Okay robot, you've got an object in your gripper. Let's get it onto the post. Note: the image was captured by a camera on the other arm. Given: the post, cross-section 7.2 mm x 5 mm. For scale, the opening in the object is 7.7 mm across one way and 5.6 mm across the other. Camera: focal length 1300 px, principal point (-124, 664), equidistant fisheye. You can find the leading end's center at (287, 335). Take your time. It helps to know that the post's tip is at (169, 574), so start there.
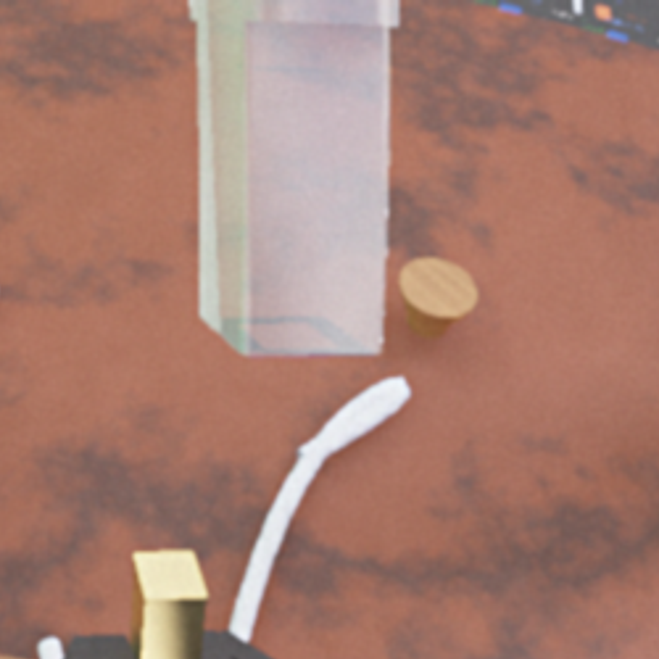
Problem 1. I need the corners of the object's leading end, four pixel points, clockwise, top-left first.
(198, 317), (326, 315), (384, 356), (242, 359)

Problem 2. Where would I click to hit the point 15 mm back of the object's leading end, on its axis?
(290, 135)

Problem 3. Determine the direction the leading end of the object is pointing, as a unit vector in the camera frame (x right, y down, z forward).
[0.07, 0.88, 0.47]

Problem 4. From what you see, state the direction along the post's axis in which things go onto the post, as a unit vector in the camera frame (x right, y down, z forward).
[0.07, 0.82, 0.57]

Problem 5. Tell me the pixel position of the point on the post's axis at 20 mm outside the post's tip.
(181, 348)

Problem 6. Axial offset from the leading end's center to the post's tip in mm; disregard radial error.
22 mm

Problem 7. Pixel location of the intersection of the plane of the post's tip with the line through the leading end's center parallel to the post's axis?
(264, 585)

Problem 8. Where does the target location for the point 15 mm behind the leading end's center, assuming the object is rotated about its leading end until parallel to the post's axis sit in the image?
(298, 139)

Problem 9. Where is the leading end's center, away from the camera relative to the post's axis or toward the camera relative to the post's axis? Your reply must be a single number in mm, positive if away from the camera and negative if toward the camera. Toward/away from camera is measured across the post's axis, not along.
0

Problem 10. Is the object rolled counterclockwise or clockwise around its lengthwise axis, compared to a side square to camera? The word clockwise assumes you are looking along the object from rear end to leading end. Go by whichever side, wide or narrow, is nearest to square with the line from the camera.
counterclockwise

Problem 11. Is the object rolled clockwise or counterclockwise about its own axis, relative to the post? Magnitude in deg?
3° counterclockwise

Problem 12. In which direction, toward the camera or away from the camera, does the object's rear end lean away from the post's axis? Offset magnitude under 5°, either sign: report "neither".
away

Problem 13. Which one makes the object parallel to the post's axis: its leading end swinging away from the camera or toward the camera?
away
